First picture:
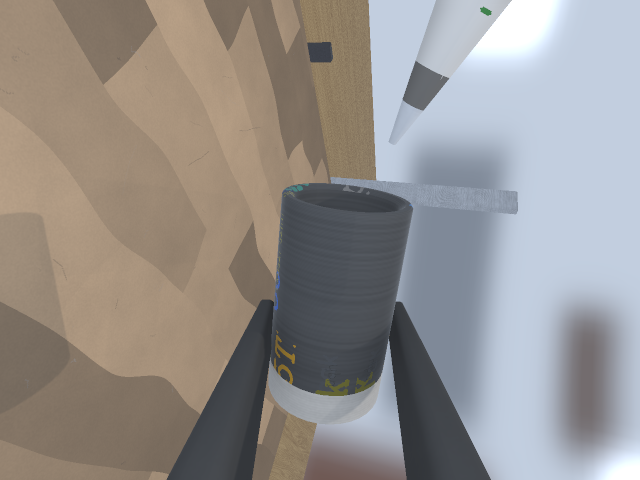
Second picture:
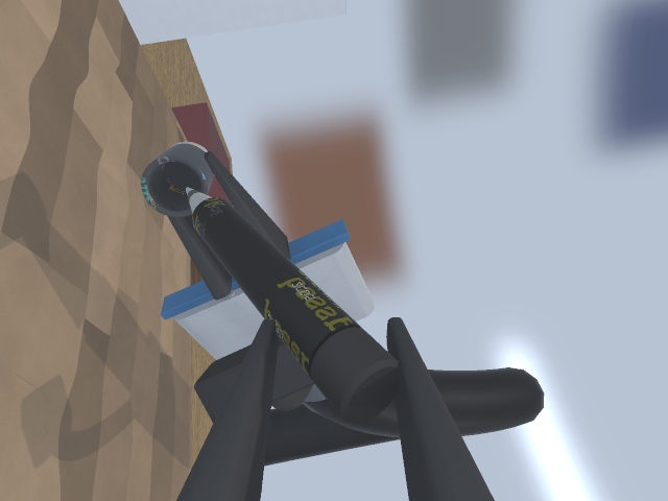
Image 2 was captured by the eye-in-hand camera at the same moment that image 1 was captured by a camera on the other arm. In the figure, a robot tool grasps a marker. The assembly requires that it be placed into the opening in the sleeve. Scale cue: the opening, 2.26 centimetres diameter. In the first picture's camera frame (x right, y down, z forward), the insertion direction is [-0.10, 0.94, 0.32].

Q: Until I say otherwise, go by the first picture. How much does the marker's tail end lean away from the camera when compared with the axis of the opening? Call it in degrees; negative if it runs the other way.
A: -13

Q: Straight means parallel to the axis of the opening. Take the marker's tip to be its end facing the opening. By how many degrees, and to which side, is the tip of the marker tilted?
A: 19° to the left

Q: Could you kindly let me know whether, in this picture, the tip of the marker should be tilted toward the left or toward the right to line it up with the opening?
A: The tip should be tilted toward the right.

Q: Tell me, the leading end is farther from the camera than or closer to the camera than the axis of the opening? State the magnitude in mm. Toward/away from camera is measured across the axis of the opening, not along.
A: closer, 0.2 mm

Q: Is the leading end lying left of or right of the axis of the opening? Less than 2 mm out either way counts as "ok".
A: right

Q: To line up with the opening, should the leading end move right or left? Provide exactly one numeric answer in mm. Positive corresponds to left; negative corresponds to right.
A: 7.4
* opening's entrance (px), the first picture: (347, 196)
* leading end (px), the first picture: (392, 143)
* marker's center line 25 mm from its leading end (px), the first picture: (465, 9)
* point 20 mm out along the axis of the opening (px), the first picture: (360, 96)
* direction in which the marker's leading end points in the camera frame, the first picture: [-0.39, 0.75, 0.54]
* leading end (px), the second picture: (187, 188)
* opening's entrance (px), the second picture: (174, 187)
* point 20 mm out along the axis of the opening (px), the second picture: (166, 199)
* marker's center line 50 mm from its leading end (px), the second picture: (230, 236)
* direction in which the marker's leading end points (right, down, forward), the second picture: [-0.55, -0.42, 0.72]
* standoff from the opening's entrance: 12.0 mm
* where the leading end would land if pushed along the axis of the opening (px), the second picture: (191, 182)
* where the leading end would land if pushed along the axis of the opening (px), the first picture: (382, 201)
